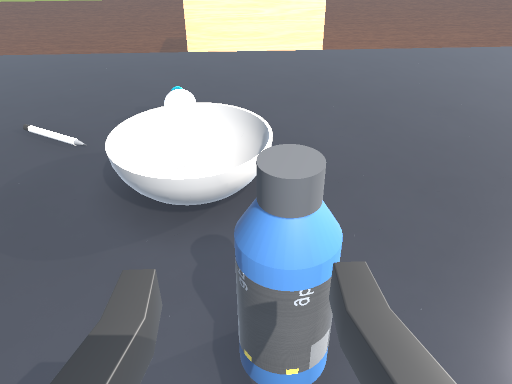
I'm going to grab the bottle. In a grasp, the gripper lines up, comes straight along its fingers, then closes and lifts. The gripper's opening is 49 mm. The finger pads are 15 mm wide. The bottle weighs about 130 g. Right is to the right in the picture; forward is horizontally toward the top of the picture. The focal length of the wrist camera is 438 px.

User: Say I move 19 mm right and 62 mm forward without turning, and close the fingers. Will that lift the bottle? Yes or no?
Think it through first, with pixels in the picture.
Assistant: Open fingertips: (234, 172) and (356, 168)
Their height above the table: 119 mm
Way in: clear.
The fingers overlap it by 12 mm from their tips.
Width at the pads: 27 mm
Once gripped, the pads press on it about 5° from head-on.
Weight: about 130 g
Center of mass: (285, 284)
The pads can hold that.
Answer: Yes
